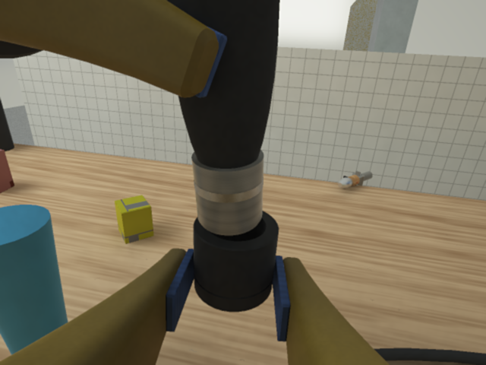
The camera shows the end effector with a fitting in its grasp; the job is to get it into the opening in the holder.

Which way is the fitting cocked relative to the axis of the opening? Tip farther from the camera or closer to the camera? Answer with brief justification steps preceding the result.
If it were straight, the fitting would be seen about 60° from end-on
It's seen about 54° from end-on
Its back end leans 60 - 54 = 6° closer to the camera, so its tip points farther from the camera
So: Farther
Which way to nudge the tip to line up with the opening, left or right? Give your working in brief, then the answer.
Tip at [230, 215], opening at [236, 223]
Gap along the axis ≈ 6.4 mm
Pushed straight in, it lands at [229, 233]
Its miss has a component of 6.6 px left
Scale that way ≈ 3.12 px/mm
Offset = 6.6 / 3.12 = 2.1 mm
So: Right
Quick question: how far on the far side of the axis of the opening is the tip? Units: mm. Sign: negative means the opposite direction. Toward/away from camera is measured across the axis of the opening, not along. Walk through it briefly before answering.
Tip at [230, 215], opening at [236, 223]
Gap along the axis ≈ 6.4 mm
Pushed straight in, it lands at [229, 233]
Its miss has a component of 9.9 px closer to the camera
Scale that way ≈ 1.69 px/mm
Offset = 9.9 / 1.69 = 5.9 mm
So: -5.9
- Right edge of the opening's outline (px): [266, 225]
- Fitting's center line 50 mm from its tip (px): [223, 28]
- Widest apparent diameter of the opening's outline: 60 px
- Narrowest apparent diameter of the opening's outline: 32 px
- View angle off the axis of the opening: 59°
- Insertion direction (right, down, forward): [-0.05, 0.92, 0.40]
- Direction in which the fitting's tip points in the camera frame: [0.01, 0.87, 0.49]
